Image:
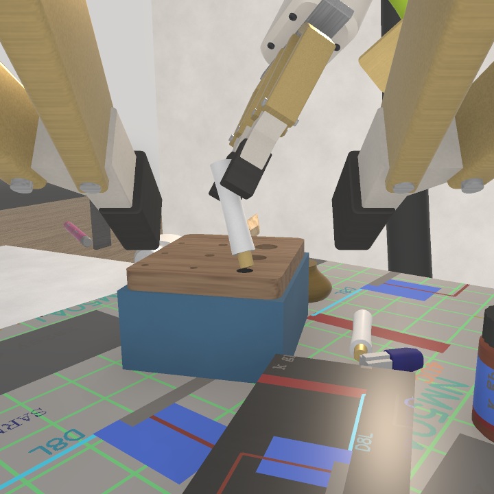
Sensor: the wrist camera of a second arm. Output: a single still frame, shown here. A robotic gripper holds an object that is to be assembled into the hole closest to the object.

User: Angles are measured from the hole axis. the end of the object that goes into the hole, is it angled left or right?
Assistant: right
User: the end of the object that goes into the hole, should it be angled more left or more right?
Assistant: left
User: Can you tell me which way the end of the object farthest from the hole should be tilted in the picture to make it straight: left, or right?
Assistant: Right
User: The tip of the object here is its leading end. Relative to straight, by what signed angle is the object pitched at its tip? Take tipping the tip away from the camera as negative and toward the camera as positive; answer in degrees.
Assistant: +18°
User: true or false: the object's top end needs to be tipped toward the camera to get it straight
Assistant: true
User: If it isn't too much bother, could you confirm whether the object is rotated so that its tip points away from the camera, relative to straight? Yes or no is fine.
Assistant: No
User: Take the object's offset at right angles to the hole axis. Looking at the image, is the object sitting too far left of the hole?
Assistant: No
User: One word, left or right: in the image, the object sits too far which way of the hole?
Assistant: right
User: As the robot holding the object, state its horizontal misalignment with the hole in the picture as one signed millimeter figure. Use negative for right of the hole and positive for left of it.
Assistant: -2 mm
